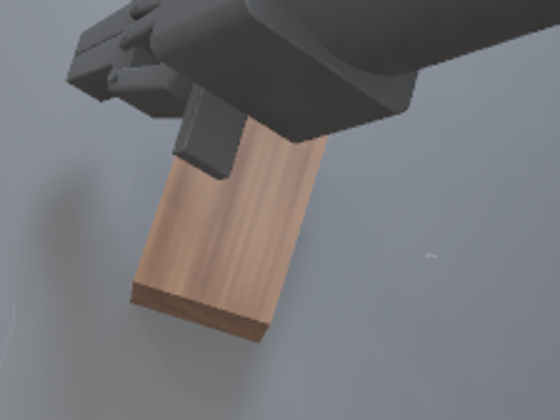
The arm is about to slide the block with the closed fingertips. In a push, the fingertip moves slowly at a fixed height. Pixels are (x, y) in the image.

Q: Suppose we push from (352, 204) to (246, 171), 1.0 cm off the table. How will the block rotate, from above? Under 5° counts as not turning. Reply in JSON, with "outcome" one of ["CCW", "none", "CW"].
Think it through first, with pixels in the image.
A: In the image, it goes mostly left.
The center of mass is at (228, 217). Projected to the push's height, it's at (227, 221).
The push's line passes above the center of mass.
Pushing left, above the center of mass, turns it counterclockwise.
Answer: {"outcome": "CCW"}
